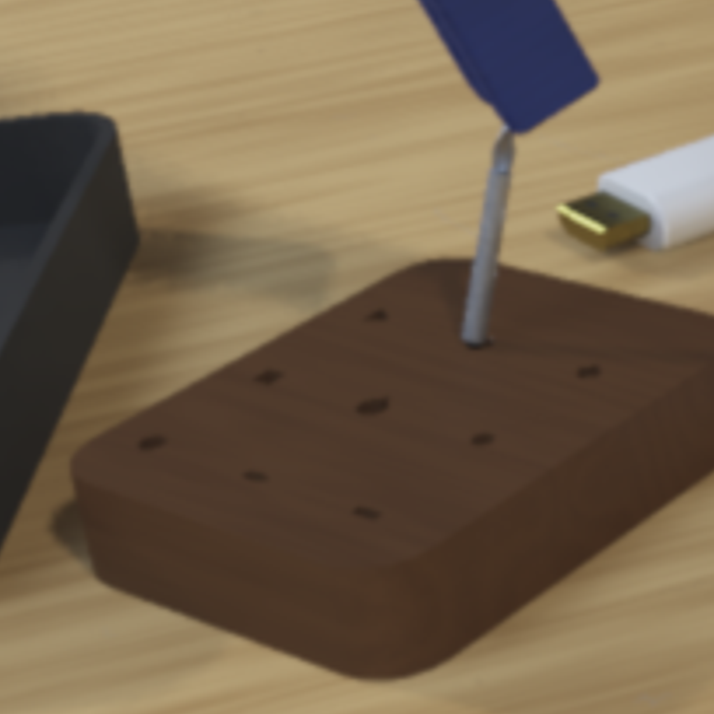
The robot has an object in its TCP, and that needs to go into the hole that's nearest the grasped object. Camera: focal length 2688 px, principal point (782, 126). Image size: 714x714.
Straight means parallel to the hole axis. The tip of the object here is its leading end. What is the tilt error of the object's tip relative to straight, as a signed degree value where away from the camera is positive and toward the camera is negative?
-9°
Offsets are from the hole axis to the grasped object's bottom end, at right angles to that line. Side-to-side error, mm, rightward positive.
-0.8 mm
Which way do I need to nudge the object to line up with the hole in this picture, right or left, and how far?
Right, 0.8 mm
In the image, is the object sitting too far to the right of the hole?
No
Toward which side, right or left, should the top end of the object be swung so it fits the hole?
left
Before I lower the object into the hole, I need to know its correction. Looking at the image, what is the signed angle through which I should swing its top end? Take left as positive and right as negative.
17°
